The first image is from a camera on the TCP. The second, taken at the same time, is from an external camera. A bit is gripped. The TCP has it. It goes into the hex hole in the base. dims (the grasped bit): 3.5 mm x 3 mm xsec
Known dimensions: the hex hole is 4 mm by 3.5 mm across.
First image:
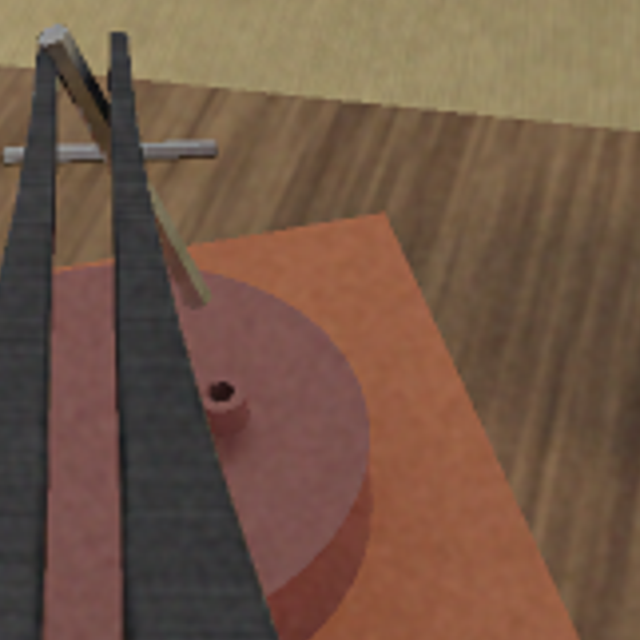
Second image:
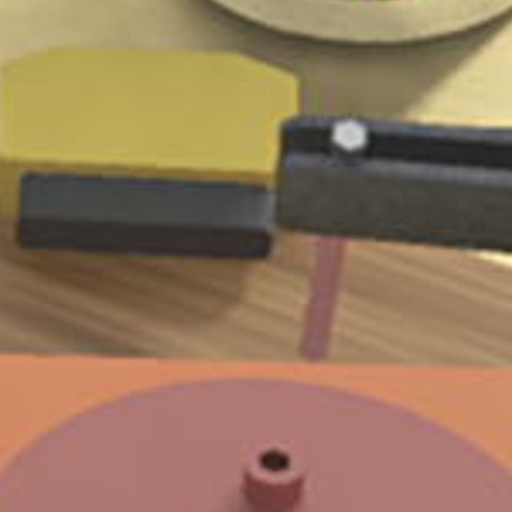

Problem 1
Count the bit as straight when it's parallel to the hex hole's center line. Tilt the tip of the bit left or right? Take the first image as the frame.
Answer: Left
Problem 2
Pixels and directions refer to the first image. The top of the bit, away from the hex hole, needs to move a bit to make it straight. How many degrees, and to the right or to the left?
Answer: 17° to the right
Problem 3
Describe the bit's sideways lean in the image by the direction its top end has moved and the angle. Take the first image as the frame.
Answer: Left, 17°
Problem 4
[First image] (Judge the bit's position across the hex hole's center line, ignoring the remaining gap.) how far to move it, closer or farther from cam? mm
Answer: farther, 3 mm
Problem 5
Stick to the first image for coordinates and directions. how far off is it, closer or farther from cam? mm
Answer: closer, 3 mm
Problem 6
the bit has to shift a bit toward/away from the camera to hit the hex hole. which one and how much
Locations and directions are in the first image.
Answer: away, 3 mm
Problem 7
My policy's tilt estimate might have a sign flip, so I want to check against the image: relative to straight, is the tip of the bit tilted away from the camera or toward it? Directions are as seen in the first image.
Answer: The tip is tilted away from the camera.
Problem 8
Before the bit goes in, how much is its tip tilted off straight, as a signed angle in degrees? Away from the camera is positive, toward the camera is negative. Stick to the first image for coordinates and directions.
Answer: +3°
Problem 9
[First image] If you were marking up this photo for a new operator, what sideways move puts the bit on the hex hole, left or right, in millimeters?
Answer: Right, 1 mm
